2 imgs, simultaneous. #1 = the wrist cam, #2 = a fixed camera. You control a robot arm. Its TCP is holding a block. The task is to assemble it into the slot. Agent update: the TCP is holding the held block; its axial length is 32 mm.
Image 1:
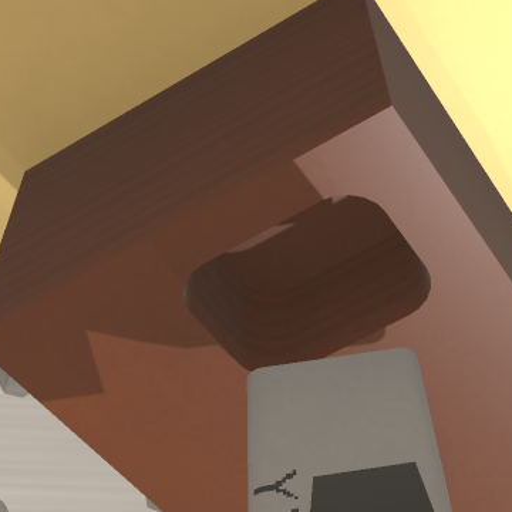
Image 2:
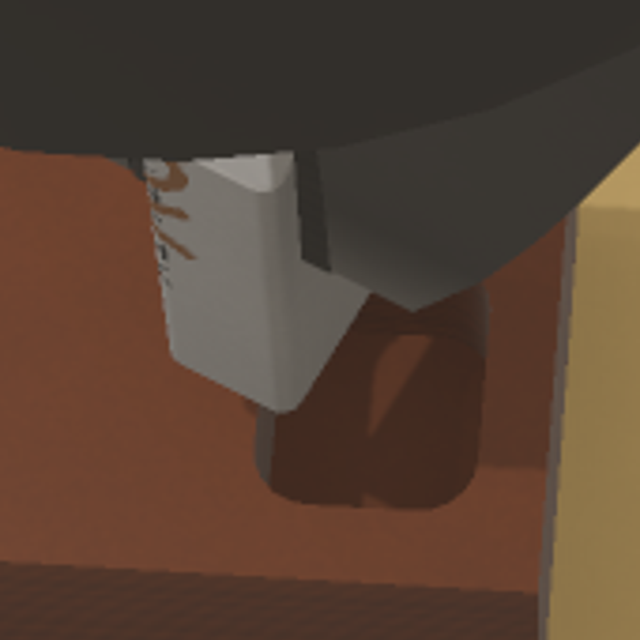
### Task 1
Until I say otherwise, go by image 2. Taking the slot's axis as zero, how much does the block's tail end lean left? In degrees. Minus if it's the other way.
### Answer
-1.2

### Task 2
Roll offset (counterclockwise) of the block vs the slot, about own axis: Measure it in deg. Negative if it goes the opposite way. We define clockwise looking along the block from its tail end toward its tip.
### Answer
-24.8

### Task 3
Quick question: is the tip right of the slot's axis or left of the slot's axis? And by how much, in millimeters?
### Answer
left, 6.1 mm

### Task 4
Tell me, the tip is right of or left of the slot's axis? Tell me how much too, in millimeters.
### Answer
left, 6.1 mm

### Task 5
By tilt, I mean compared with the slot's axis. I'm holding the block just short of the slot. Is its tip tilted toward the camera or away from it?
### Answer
Away from the camera.

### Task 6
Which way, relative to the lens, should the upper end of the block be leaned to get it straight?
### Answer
Away from the lens

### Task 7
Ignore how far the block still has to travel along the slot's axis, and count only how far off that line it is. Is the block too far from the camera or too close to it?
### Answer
Too far from the camera, by 2.7 mm.
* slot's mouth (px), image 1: (308, 290)
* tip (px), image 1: (336, 399)
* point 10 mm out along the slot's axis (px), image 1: (315, 370)
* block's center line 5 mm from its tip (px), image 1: (341, 442)
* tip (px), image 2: (279, 305)
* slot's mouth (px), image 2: (372, 379)
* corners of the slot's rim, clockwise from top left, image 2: (274, 247), (494, 259), (473, 514), (248, 501)
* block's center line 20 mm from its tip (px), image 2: (267, 163)
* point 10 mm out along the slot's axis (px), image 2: (366, 311)
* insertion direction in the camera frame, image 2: [0.02, 0.36, 0.93]
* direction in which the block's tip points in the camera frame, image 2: [0.00, 0.33, 0.94]
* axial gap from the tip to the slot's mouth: 7.4 mm
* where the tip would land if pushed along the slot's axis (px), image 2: (285, 355)
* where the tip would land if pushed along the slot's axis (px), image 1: (330, 339)

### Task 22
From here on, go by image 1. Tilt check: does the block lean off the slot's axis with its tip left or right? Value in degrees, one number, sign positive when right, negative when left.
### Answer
-0.5
